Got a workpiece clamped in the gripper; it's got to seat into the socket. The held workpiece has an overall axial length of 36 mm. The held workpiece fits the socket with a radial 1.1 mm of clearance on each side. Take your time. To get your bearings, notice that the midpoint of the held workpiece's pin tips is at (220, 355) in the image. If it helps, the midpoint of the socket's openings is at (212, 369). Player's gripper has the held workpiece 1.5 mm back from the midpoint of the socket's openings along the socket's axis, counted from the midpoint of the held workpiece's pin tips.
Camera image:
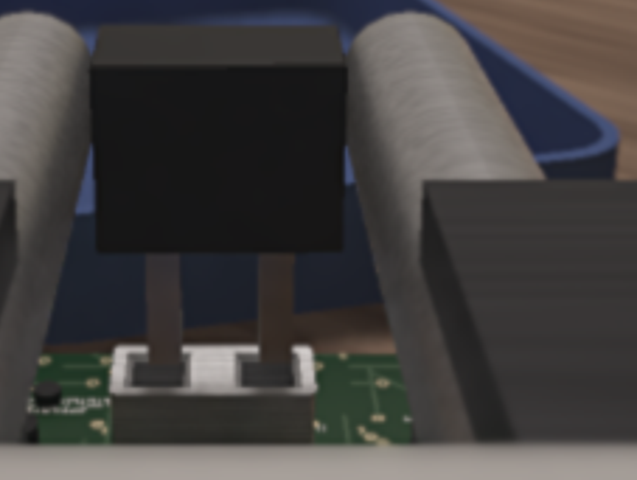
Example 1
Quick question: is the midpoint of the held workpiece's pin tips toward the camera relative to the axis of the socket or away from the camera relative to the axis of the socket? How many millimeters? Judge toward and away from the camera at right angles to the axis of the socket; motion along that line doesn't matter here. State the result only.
away, 0.3 mm

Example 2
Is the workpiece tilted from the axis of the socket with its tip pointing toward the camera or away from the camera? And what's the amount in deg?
0°

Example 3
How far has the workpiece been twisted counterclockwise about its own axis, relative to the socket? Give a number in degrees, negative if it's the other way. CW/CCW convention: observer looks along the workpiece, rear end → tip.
0
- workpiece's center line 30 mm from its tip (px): (218, 98)
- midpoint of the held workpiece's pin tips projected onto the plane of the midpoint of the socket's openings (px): (220, 368)
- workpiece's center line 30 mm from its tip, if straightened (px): (220, 98)
